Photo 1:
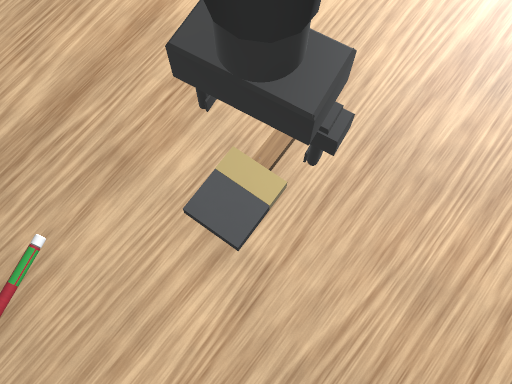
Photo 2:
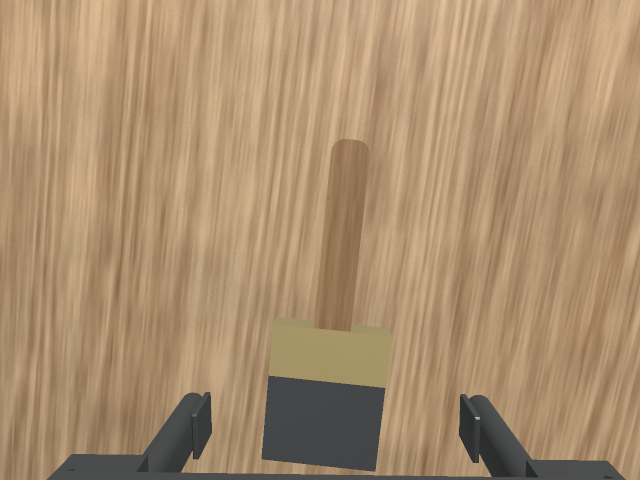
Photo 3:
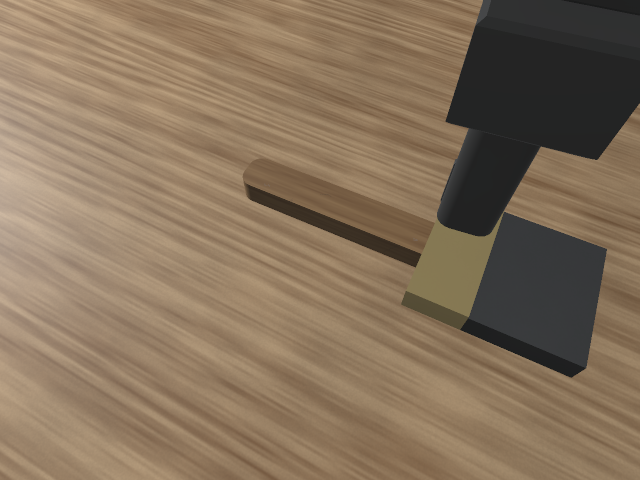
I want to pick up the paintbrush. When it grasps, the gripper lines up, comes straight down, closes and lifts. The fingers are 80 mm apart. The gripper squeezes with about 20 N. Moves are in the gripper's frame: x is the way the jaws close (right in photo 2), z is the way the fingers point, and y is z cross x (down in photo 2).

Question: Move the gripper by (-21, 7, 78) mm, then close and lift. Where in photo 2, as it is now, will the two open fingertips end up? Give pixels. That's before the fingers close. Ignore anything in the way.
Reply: (212, 346) and (372, 347)

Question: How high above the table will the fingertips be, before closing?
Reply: 8 mm

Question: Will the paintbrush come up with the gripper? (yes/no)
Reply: no

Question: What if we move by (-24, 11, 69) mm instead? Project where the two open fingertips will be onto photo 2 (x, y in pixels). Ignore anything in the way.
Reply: (201, 362) and (367, 363)

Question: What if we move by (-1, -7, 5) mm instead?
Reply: (210, 384) and (451, 386)

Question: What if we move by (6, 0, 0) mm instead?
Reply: (230, 412) and (478, 414)

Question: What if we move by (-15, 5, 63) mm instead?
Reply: (216, 354) and (388, 355)
